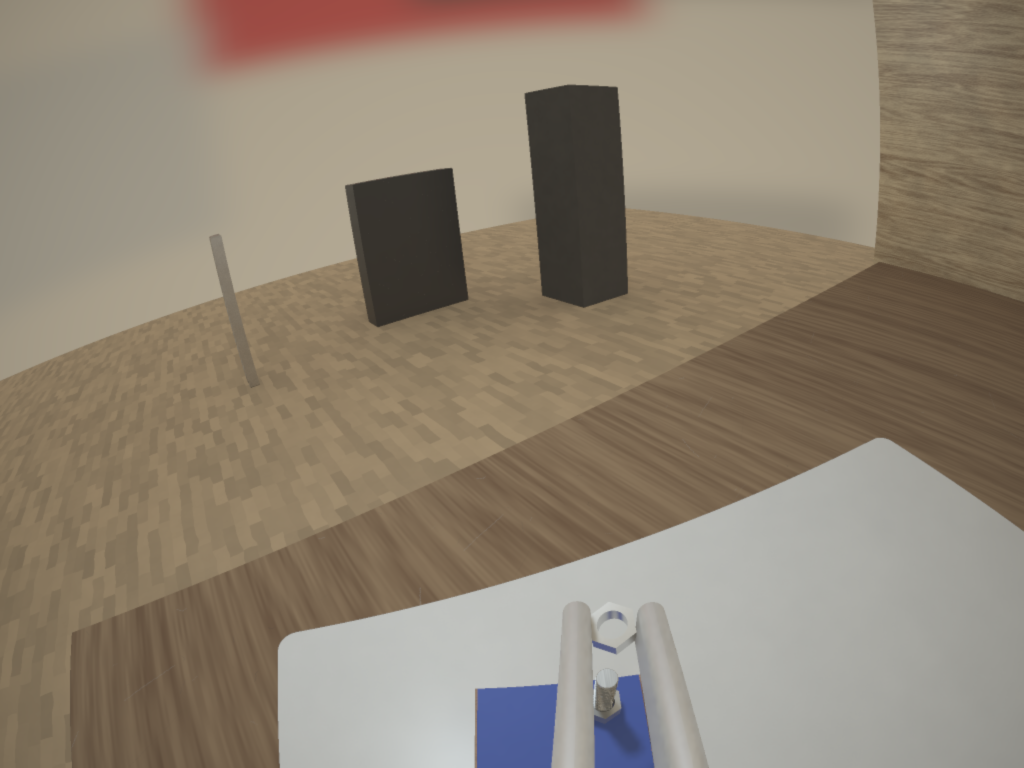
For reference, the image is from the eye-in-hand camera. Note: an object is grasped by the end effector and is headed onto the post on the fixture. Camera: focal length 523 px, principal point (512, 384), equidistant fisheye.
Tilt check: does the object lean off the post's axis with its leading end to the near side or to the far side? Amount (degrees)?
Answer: 8° to the far side
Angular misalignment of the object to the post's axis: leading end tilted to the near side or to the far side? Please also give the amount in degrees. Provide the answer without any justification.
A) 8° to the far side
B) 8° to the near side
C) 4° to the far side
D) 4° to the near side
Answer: A
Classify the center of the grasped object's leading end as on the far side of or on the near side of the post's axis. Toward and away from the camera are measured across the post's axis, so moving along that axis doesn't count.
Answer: far side
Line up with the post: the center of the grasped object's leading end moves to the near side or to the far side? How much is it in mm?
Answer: 2.5 mm to the near side
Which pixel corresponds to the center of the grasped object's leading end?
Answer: (613, 632)
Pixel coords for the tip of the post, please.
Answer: (607, 678)
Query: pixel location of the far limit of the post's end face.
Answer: (608, 668)
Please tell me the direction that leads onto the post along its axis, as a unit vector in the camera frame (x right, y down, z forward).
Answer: [0.09, 0.81, 0.58]
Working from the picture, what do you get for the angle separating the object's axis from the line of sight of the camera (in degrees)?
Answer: 20
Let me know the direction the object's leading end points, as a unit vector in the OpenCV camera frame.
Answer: [0.22, 0.72, 0.66]
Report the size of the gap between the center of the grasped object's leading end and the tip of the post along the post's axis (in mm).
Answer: 31.0
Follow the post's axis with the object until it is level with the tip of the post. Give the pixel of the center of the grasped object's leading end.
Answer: (607, 671)
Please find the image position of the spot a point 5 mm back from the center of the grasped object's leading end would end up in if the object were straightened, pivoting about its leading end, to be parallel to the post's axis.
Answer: (614, 624)
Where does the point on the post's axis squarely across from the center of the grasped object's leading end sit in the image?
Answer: (612, 639)
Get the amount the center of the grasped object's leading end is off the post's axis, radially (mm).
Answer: 2.5
